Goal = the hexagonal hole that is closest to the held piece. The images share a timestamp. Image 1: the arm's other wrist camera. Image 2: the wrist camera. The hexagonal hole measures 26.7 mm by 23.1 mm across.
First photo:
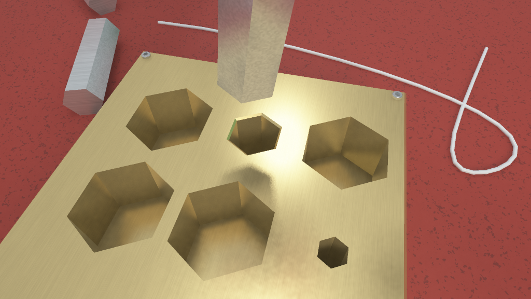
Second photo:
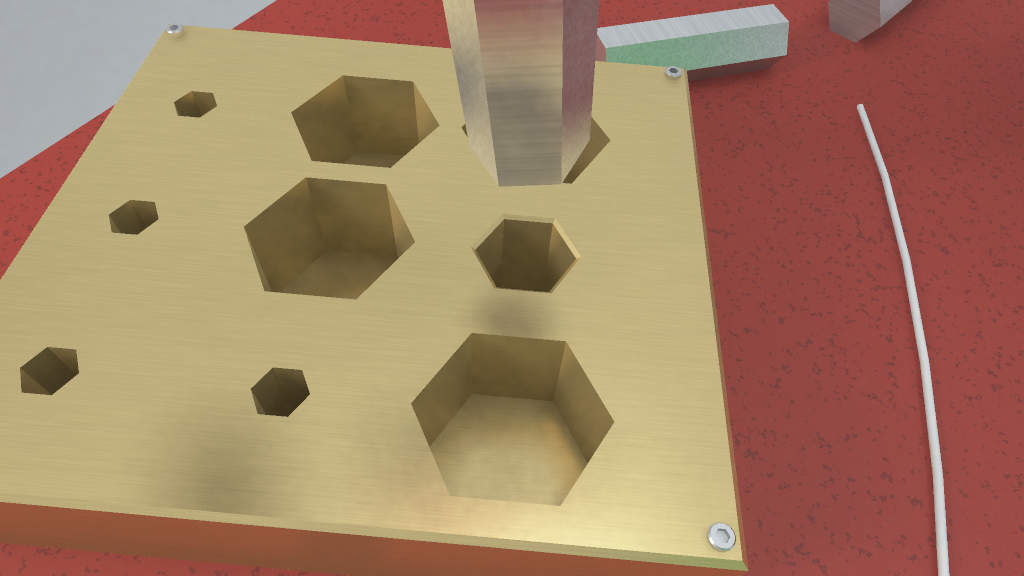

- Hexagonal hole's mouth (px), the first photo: (254, 133)
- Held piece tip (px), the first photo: (248, 78)
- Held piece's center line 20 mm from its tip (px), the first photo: (252, 42)
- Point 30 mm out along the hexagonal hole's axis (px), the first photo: (252, 88)
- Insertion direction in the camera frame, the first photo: [0.01, 0.61, 0.80]
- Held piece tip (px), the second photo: (529, 142)
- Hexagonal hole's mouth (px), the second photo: (526, 251)
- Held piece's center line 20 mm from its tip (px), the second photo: (525, 75)
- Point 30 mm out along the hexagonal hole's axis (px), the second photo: (534, 168)
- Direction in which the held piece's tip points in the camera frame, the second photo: [0.06, 0.45, 0.89]
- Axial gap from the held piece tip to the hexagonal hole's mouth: 36.4 mm
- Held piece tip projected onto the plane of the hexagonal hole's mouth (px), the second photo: (520, 247)
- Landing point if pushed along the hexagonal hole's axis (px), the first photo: (251, 135)
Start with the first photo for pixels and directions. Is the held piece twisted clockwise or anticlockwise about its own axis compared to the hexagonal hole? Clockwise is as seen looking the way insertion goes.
Anticlockwise
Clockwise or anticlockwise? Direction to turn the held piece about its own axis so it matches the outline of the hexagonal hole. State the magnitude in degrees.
Clockwise, 4.5°
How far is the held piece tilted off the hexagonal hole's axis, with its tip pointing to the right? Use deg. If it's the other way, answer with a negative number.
-7.2
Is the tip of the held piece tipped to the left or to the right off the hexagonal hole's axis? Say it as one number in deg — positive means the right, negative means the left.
-7.2
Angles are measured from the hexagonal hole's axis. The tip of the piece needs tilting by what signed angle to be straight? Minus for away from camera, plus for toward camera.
+7.9°
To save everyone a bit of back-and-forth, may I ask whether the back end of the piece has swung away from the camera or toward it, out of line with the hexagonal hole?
Toward
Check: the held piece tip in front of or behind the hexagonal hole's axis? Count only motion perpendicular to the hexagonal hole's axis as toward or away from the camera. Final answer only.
In front
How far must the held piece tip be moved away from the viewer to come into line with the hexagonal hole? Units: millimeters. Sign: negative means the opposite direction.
1.2
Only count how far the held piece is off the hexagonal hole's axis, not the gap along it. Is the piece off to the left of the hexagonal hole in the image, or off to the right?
It's off to the left.
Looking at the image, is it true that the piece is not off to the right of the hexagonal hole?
Yes
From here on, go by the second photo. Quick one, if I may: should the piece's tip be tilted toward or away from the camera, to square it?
Toward
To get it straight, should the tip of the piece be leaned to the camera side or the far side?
Lean it 9.3° to the camera side.
